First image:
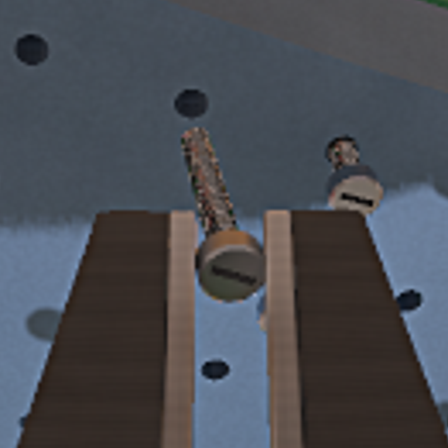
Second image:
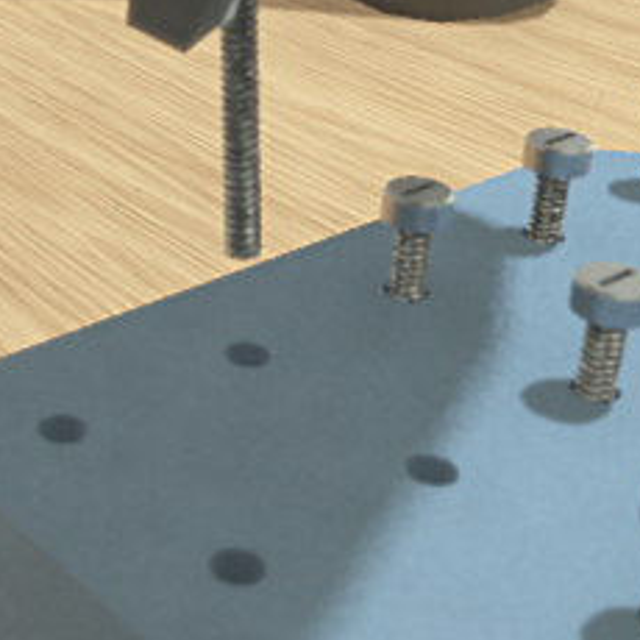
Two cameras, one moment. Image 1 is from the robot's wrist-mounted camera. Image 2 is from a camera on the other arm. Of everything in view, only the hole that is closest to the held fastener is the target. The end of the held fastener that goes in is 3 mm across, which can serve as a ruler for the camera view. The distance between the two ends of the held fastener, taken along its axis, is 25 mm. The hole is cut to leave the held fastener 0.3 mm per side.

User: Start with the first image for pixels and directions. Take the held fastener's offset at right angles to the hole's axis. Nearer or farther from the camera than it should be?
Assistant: nearer

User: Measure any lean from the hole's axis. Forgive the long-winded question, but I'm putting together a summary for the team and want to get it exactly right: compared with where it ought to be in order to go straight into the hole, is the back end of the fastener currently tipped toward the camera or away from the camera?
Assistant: Toward

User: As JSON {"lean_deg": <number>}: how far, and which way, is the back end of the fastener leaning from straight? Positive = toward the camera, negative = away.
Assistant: {"lean_deg": 7}

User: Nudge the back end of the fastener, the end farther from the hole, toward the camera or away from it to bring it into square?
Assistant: Away from it

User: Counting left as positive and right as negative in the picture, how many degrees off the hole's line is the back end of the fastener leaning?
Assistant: -5°

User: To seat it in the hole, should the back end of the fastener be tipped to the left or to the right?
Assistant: left
